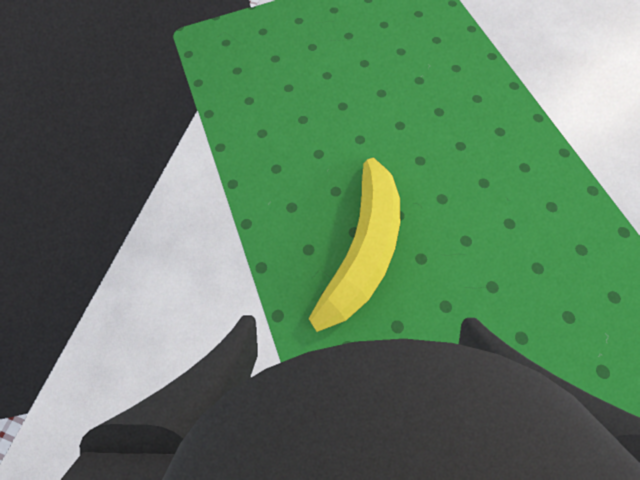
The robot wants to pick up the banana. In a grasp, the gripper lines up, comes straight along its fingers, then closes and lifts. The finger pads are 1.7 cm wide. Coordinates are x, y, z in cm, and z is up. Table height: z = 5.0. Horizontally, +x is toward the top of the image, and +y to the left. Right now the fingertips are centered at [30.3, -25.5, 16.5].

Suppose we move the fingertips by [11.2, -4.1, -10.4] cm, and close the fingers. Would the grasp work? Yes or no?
Yes

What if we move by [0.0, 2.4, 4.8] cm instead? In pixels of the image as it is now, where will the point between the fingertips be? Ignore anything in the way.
[251, 328]

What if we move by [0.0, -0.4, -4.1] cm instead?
[359, 341]

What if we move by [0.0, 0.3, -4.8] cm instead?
[341, 341]

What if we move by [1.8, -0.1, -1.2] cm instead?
[355, 290]
